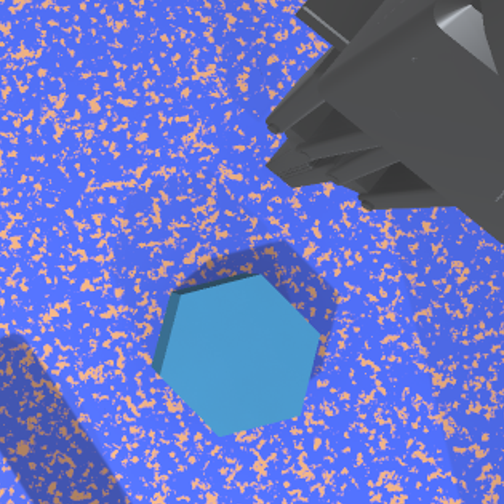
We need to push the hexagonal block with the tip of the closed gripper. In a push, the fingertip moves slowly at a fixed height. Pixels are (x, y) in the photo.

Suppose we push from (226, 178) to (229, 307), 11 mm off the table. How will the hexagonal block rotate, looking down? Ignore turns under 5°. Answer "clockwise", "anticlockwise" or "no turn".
no turn

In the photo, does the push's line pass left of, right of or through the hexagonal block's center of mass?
Through it

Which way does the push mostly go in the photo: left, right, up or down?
down
